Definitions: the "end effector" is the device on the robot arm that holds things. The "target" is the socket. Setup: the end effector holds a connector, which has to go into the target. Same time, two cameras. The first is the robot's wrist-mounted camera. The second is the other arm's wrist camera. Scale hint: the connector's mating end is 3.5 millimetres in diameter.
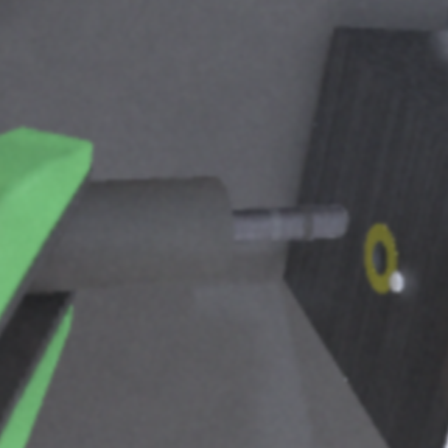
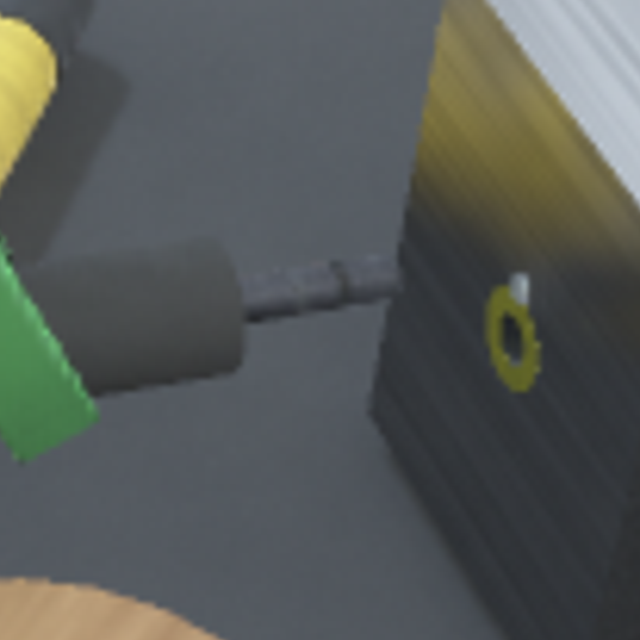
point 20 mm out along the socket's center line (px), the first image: (207, 271)
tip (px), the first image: (343, 220)
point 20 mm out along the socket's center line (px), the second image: (259, 381)
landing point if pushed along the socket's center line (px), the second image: (477, 262)
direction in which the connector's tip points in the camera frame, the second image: [0.97, -0.15, 0.19]
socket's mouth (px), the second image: (512, 339)
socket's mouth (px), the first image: (380, 258)

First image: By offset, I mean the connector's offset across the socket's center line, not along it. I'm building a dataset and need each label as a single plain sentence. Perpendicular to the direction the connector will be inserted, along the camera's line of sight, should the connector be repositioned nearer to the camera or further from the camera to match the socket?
It should be repositioned further from the camera.

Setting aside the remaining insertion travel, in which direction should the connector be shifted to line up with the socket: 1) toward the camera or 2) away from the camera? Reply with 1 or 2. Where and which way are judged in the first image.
2
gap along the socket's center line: 6.7 mm

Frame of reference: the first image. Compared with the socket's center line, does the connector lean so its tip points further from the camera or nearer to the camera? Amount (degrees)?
0°

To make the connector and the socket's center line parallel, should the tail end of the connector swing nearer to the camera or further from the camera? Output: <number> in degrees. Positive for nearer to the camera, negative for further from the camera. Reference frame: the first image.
0
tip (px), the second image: (393, 276)
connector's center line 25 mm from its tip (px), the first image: (104, 233)

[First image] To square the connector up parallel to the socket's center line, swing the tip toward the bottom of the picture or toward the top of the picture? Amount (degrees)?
0°
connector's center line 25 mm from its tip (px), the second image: (78, 327)
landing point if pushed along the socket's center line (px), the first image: (399, 217)

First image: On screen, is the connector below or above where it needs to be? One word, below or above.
above

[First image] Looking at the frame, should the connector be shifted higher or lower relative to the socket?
Lower

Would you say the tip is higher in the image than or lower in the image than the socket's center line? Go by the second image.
higher
